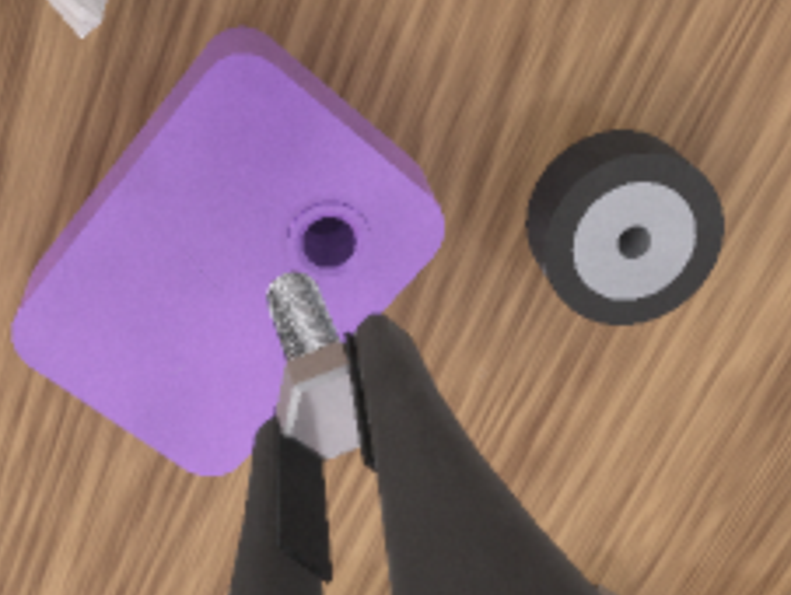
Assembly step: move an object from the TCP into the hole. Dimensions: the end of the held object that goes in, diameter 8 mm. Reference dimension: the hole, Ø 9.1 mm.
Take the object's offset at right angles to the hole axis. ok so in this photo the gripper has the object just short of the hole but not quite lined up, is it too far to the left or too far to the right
too far to the left
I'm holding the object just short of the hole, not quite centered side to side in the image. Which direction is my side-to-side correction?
Rightward.
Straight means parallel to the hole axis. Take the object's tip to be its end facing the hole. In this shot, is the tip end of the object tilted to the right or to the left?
It's tilted to the left.
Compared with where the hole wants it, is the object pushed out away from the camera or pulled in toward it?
Pulled in
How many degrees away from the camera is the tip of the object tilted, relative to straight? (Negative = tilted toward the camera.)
-7°
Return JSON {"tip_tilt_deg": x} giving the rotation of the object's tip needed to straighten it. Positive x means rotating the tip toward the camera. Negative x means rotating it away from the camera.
{"tip_tilt_deg": -7}
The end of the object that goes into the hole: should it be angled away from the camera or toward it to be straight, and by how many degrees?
Away from the camera, 7°
